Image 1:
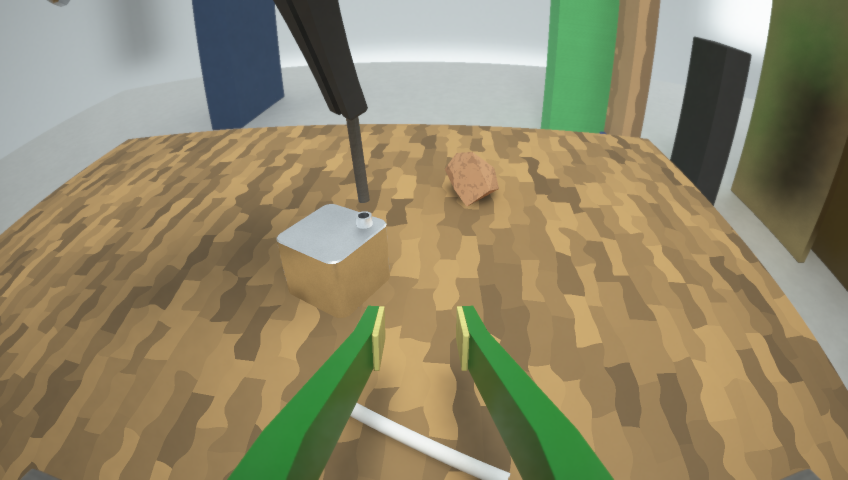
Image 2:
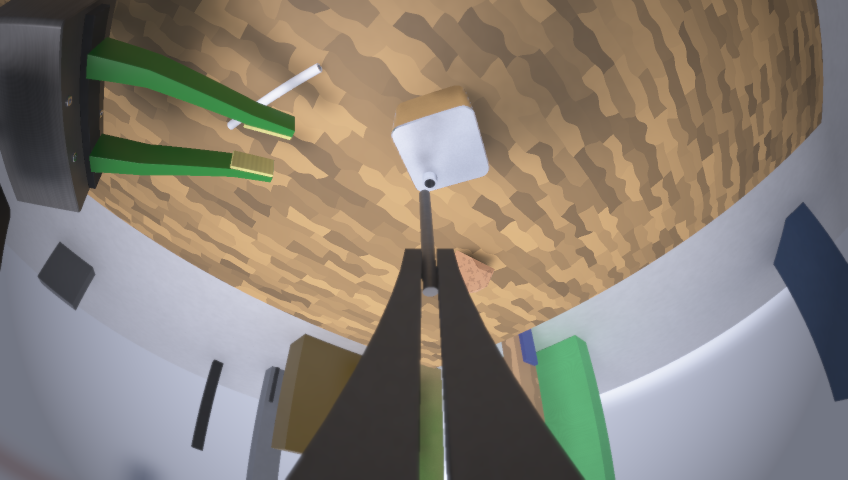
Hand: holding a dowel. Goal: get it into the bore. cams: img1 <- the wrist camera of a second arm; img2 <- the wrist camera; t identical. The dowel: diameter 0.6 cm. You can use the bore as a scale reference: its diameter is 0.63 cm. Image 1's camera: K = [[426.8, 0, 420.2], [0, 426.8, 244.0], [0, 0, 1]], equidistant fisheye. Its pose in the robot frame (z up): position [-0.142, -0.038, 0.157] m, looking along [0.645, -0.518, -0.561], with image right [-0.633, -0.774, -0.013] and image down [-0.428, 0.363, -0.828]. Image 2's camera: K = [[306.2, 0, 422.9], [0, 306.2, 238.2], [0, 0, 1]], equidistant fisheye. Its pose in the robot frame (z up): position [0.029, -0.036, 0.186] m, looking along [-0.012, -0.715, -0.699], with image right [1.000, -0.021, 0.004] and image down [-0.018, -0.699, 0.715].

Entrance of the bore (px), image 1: (363, 215)
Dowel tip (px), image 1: (364, 200)
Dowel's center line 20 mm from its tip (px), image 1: (358, 165)
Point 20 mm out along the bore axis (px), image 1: (360, 181)
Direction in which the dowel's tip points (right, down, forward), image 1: [0.07, 0.82, 0.57]
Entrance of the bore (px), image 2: (429, 183)
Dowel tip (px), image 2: (424, 194)
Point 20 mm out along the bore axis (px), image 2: (430, 205)
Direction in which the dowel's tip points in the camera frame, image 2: [-0.03, -0.68, 0.73]
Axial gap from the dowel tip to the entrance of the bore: 11 mm
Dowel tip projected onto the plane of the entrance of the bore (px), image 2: (424, 182)
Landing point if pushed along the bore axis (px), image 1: (365, 218)
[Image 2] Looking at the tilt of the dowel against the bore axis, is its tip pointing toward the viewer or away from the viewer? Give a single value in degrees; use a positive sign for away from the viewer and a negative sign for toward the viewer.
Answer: 3
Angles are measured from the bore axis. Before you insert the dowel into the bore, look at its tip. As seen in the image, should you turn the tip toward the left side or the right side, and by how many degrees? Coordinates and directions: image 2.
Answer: The right side, 2 degrees
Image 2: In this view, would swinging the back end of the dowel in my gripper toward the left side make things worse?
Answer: No
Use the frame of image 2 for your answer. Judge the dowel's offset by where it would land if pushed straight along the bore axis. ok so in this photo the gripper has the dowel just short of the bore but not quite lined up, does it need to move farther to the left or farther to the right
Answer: farther to the right
